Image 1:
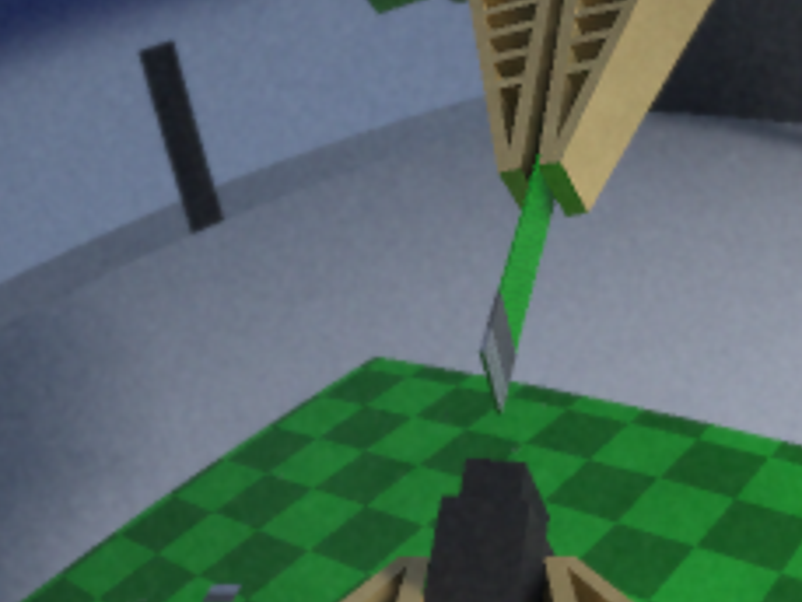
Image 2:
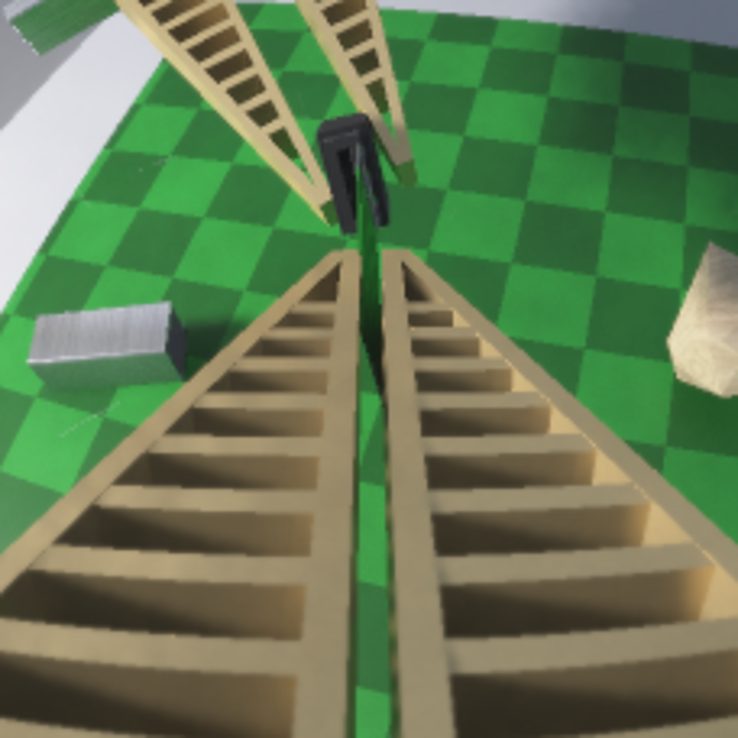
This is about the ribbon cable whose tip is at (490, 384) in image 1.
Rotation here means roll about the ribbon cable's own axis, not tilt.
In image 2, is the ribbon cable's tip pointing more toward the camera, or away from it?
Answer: Away
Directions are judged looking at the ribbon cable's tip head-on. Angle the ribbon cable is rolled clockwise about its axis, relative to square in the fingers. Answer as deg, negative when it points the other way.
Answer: 13
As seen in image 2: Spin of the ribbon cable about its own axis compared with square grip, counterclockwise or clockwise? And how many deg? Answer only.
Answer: 13° counterclockwise
